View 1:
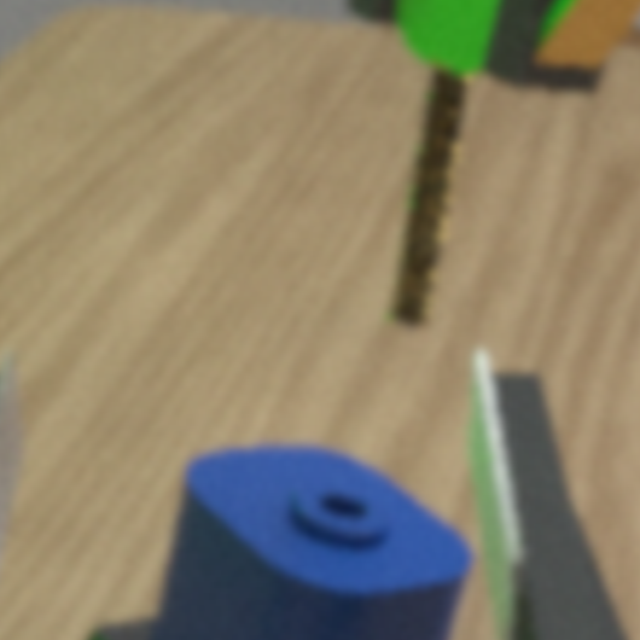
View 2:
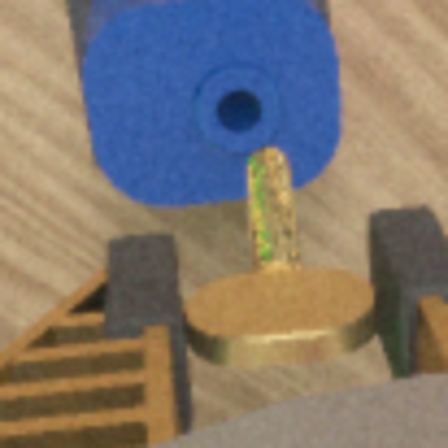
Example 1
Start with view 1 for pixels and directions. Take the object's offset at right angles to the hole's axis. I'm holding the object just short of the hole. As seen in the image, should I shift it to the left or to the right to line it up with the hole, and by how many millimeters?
To the left, 2 mm

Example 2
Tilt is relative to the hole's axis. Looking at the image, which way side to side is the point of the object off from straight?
Right

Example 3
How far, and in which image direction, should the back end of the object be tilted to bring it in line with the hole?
4.0° to the right

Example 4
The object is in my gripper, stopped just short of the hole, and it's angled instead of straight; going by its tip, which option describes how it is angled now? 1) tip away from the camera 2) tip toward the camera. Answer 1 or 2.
2

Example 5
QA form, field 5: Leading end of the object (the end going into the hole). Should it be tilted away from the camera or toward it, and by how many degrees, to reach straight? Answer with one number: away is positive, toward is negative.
1.8°
